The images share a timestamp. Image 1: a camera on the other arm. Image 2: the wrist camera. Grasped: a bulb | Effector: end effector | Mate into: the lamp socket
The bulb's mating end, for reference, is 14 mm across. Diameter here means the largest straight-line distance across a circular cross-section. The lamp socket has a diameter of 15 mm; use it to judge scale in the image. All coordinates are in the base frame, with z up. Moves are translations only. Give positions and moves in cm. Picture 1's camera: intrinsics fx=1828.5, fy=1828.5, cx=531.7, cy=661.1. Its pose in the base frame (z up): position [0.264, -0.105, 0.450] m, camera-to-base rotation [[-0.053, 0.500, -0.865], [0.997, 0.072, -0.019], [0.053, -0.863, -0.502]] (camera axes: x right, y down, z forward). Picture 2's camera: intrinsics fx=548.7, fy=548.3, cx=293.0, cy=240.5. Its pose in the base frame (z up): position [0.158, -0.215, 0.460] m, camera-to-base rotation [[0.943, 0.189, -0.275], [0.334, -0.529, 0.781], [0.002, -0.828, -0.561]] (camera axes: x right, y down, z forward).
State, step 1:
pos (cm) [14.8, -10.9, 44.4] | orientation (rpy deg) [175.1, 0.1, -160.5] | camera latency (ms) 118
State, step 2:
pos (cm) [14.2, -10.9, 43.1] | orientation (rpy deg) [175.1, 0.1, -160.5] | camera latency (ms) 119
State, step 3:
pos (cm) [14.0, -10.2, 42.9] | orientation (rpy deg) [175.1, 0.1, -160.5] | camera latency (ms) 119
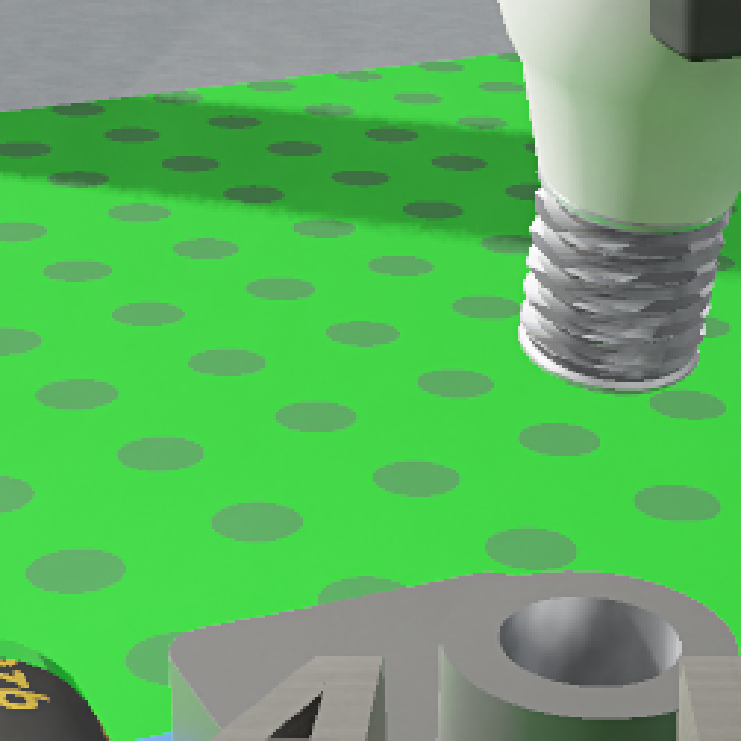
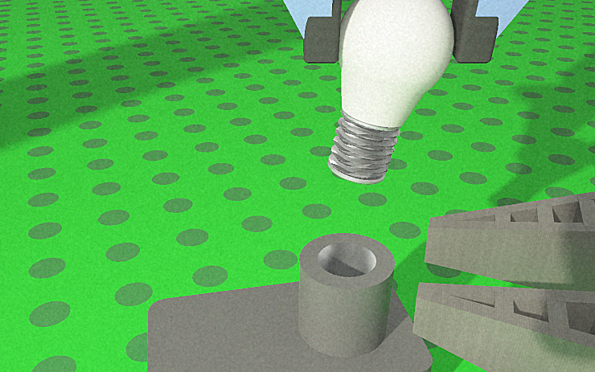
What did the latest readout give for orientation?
[175.1, 0.1, -160.5]

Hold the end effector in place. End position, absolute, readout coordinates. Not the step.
[14.0, -10.2, 42.9]

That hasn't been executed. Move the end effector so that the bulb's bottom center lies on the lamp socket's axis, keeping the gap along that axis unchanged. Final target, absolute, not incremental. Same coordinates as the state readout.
[13.9, -10.2, 42.9]

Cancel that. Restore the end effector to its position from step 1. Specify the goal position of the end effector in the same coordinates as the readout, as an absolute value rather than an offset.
[14.8, -10.9, 44.4]
